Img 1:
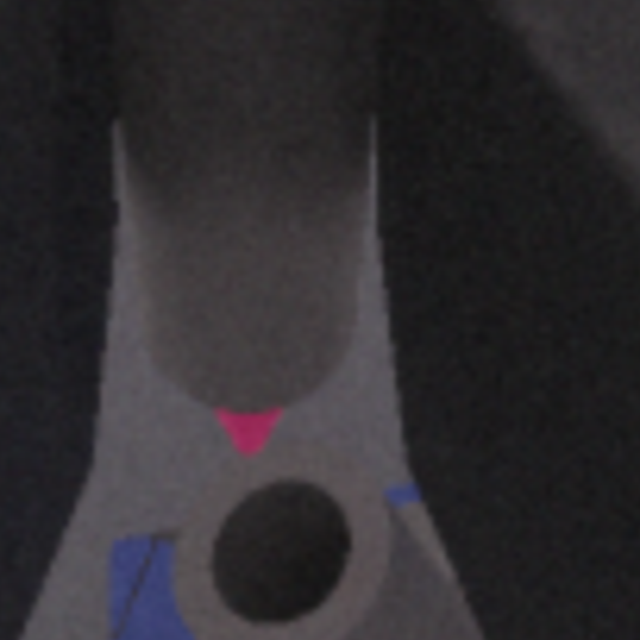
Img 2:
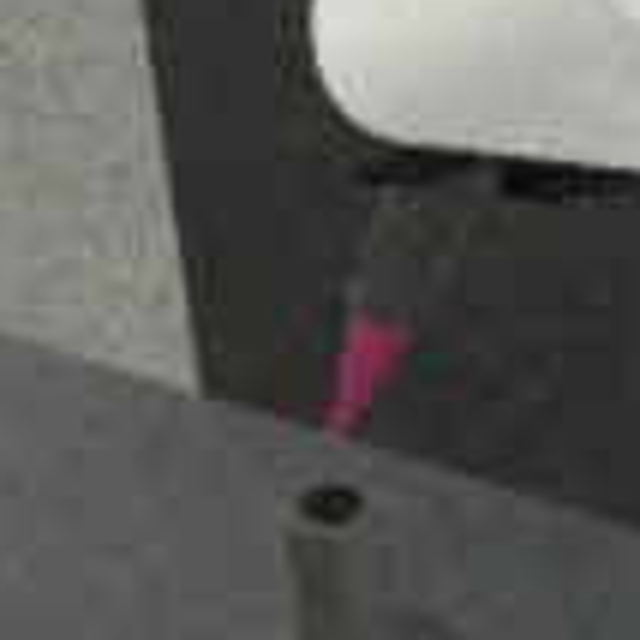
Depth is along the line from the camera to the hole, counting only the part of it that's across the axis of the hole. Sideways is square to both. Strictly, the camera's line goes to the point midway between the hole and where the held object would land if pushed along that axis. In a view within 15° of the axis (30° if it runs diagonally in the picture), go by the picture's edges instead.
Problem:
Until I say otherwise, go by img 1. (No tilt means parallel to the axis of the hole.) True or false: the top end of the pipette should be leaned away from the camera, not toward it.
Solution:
True
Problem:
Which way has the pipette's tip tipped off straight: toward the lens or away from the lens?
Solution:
Away from the lens, by 22°.
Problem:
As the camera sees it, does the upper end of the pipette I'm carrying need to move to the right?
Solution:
No
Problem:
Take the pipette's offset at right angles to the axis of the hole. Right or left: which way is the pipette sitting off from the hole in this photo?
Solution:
right
